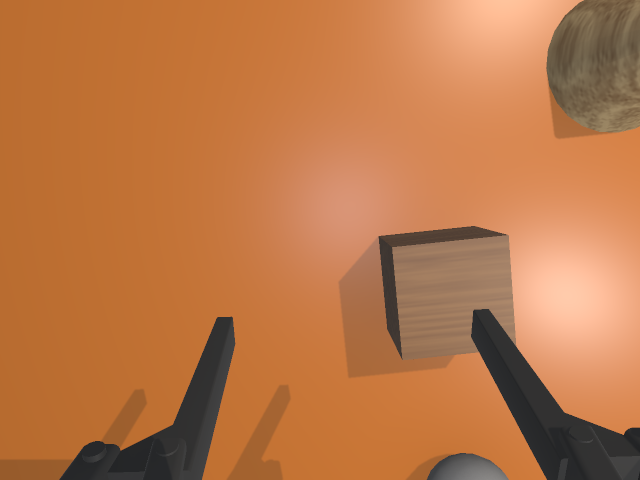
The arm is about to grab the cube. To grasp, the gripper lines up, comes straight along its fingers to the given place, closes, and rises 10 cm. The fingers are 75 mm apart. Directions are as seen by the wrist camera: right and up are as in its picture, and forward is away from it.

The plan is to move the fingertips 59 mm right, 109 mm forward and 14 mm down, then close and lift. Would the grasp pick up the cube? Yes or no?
Yes

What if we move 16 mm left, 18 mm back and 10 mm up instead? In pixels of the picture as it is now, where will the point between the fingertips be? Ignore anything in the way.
(300, 301)

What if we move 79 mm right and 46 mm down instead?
(603, 474)

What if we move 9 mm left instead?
(325, 327)

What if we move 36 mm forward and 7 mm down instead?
(347, 330)

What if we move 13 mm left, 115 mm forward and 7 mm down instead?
(314, 305)

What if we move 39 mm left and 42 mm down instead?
(230, 461)

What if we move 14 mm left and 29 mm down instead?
(307, 420)

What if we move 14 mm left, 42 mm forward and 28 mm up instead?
(312, 238)
